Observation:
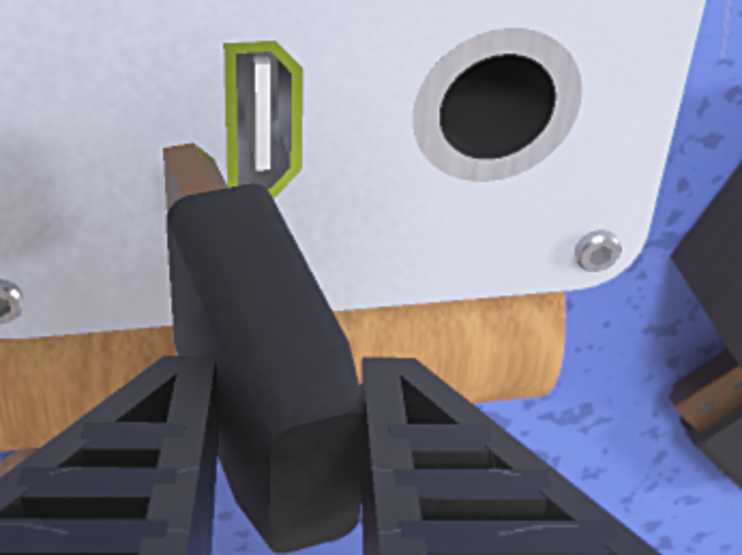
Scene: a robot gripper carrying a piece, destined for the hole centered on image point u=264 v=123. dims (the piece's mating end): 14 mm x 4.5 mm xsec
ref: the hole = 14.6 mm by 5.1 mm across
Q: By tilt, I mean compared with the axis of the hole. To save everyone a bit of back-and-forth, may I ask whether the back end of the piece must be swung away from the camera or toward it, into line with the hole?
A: Toward
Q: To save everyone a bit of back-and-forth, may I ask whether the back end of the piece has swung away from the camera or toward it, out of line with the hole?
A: Away
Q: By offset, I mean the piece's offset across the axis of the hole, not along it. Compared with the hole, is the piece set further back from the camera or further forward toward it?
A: Further back
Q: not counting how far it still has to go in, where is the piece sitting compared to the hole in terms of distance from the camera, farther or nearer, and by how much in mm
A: farther, 2.9 mm
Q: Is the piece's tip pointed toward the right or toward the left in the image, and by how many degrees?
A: Toward the left, 10°
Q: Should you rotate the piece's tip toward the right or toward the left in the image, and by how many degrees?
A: Toward the right, 10°
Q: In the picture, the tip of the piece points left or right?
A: left
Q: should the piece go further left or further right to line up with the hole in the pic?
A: further right
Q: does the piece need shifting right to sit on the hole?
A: yes
